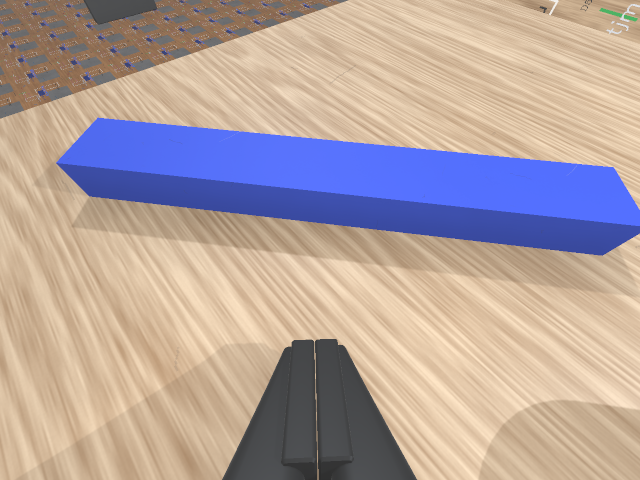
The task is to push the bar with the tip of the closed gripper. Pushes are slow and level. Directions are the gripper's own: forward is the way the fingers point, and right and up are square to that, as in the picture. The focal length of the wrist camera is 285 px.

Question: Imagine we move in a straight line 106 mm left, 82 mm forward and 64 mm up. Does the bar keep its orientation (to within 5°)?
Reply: No.
